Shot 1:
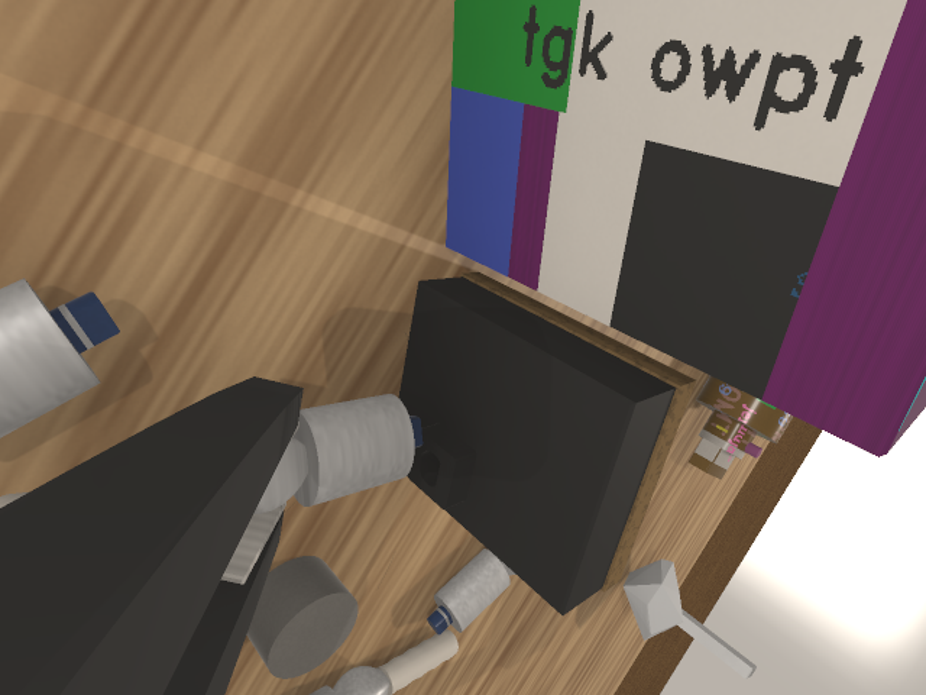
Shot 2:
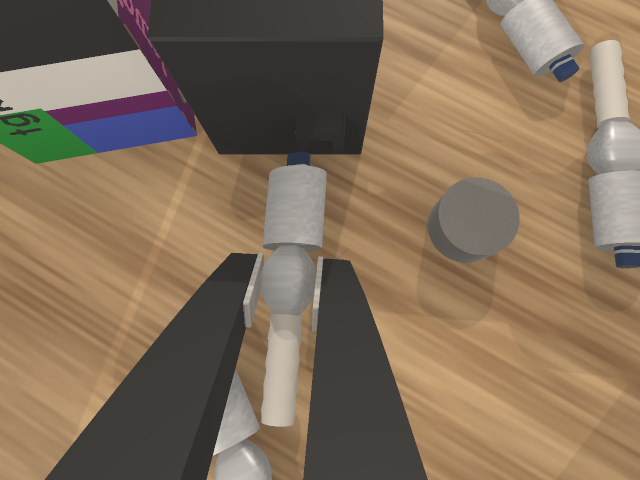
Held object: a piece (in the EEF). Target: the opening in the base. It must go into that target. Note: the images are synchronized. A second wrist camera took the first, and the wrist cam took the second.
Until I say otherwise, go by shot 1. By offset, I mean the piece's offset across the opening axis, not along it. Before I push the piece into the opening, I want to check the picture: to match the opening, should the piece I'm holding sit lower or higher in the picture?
lower
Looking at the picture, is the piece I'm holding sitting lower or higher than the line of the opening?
higher
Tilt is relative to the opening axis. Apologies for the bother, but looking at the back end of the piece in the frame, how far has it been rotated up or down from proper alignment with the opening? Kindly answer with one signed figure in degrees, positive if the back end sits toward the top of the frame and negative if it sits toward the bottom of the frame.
+3°
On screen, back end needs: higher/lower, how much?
Lower, 3°
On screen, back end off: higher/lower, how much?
Higher, 3°
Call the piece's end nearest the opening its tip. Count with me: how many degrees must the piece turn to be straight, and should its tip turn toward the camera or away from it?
2 degrees, toward the camera.
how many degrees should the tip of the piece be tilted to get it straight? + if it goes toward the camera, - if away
+2°
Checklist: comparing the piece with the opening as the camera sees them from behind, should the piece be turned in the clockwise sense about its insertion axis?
Yes
